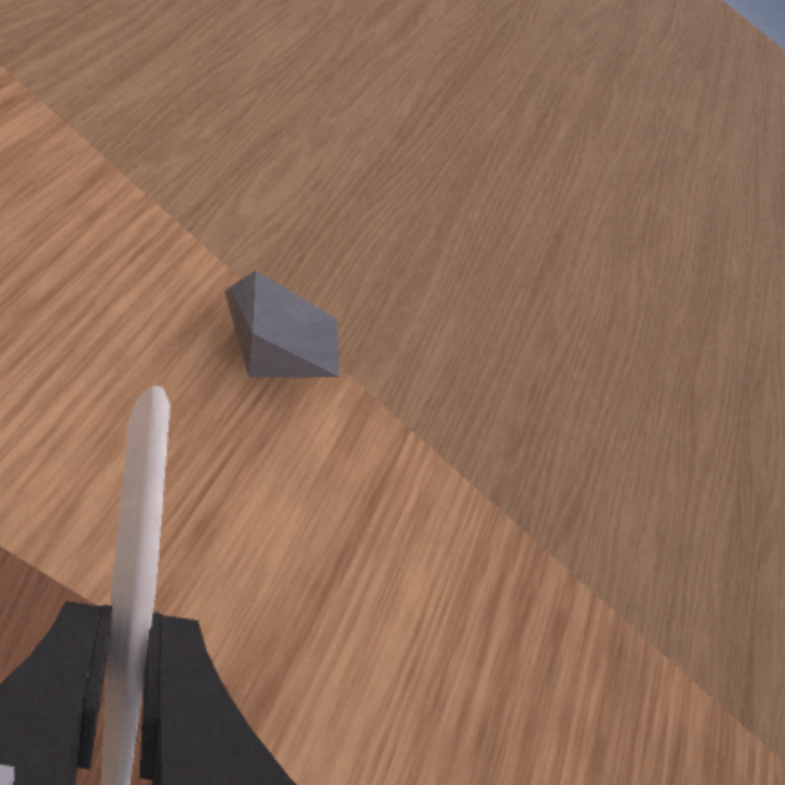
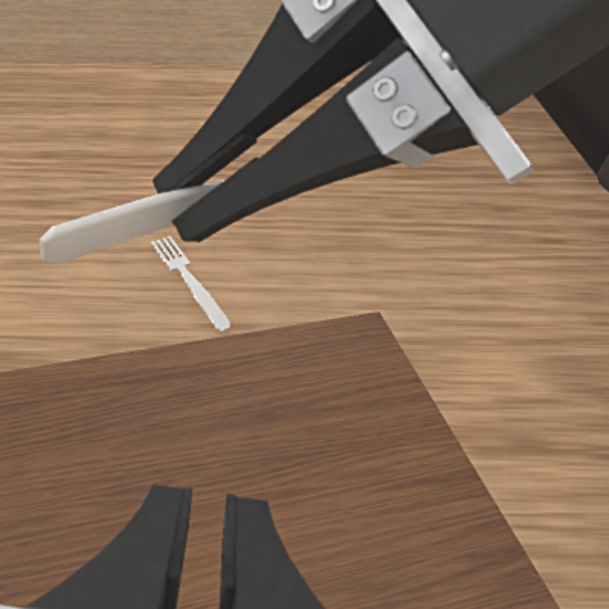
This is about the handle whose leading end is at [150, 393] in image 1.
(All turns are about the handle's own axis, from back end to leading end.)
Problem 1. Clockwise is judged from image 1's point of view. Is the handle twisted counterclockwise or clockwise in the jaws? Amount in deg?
24° clockwise

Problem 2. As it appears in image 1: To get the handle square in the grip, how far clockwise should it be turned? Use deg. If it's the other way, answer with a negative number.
-24

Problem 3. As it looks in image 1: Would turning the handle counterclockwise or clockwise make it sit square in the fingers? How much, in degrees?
24° counterclockwise

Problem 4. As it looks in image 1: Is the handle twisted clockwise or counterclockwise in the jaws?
clockwise
